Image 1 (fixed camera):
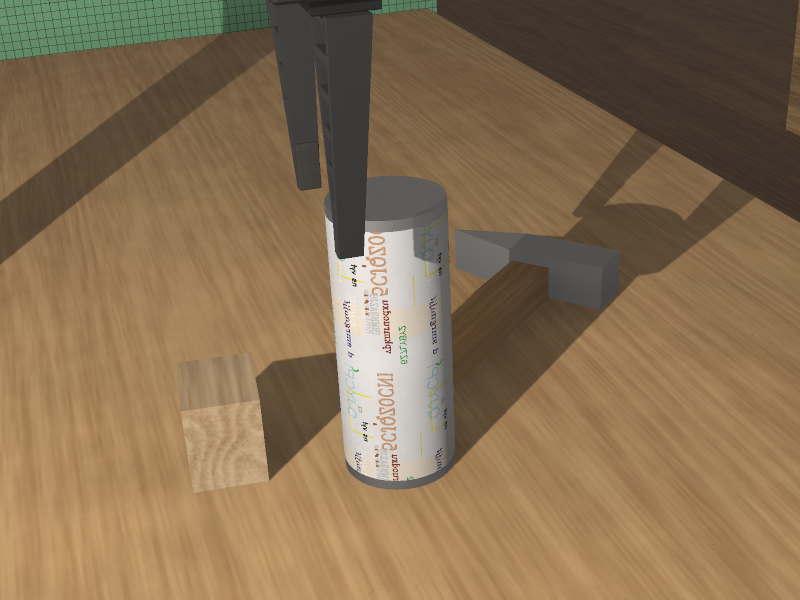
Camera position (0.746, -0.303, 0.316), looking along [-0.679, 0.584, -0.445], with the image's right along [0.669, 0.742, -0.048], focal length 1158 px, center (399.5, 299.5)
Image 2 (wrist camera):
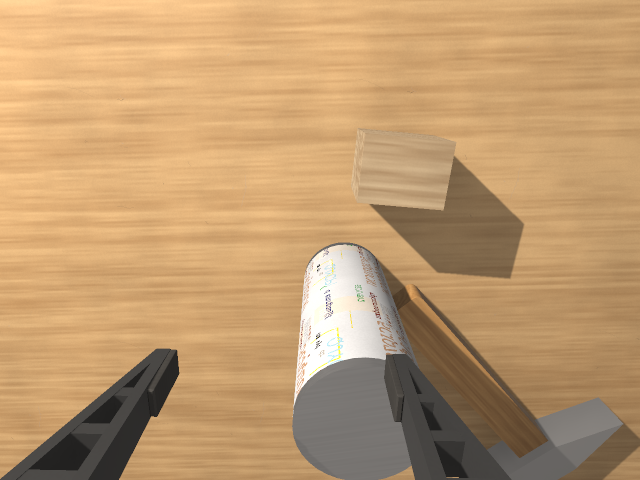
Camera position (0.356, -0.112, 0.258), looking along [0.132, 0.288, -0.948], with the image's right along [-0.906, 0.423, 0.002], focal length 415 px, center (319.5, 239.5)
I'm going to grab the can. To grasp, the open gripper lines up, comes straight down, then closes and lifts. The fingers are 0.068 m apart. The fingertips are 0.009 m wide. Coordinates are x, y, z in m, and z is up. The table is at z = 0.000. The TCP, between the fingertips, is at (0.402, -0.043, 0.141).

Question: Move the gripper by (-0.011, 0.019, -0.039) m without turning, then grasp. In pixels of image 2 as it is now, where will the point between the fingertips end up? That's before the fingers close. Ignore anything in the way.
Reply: (332, 333)

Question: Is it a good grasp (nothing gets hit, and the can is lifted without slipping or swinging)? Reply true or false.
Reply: false

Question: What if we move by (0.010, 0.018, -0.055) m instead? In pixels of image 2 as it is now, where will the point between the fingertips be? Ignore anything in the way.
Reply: (291, 331)

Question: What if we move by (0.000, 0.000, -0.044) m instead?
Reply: (290, 301)
